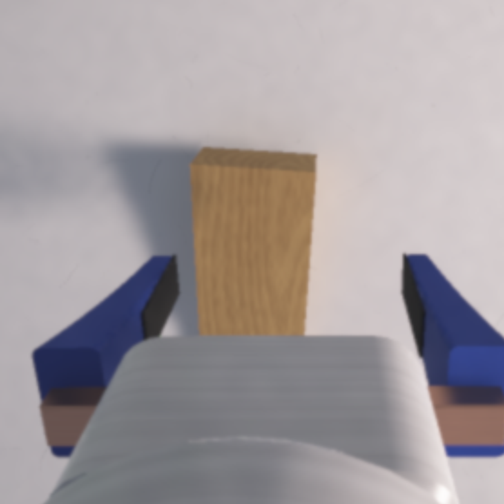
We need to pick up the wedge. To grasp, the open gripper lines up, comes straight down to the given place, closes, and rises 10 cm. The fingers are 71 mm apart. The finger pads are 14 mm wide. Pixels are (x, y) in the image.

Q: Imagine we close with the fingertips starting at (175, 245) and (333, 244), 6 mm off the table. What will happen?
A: It's held firmly, and lifts cleanly.
